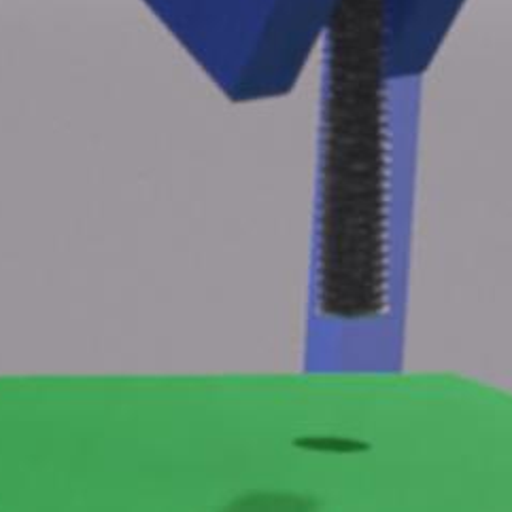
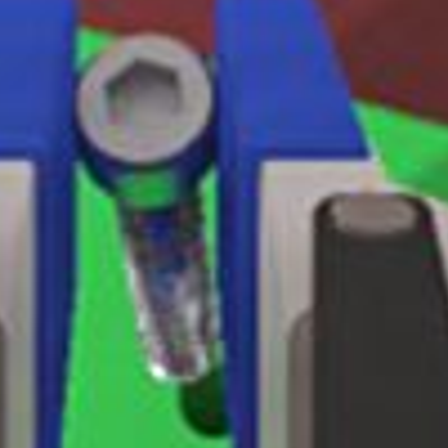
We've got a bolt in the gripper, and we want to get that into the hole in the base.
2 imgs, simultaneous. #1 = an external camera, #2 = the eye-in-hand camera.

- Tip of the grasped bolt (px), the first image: [351, 312]
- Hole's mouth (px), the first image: [331, 444]
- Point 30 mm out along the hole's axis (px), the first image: [349, 158]
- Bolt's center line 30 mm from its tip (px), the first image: [355, 23]
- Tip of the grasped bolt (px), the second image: [180, 342]
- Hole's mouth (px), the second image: [215, 395]
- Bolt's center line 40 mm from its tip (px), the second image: [149, 132]
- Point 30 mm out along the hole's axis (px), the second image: [177, 264]
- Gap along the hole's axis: 13.9 mm
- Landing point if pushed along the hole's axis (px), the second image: [197, 398]
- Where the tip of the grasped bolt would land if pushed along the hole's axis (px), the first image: [343, 442]

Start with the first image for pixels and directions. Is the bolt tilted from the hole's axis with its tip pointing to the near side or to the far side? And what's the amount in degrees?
Far side, 3 degrees

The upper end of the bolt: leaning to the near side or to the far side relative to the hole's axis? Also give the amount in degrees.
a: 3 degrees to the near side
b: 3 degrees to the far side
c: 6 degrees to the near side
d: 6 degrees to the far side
a

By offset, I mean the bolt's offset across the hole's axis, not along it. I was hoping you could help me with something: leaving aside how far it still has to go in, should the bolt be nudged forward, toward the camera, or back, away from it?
forward

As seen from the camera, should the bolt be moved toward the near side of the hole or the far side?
near

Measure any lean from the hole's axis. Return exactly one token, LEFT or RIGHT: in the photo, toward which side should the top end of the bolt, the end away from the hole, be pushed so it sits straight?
RIGHT

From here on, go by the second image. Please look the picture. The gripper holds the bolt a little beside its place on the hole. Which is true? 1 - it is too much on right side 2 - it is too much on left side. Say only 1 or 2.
2

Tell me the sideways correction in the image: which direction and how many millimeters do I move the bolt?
Right, 1.9 mm
